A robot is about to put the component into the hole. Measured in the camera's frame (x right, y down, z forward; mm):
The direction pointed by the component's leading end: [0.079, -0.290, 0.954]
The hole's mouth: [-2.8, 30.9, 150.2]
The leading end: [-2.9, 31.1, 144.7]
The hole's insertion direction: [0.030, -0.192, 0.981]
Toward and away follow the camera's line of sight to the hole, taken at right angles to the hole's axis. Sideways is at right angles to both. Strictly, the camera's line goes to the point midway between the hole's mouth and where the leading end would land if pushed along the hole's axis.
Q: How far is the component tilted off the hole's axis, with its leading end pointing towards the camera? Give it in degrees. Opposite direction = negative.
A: 6.1
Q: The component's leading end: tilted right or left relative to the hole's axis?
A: right
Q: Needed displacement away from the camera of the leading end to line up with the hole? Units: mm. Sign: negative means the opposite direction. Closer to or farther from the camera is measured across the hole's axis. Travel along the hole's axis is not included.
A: 0.9
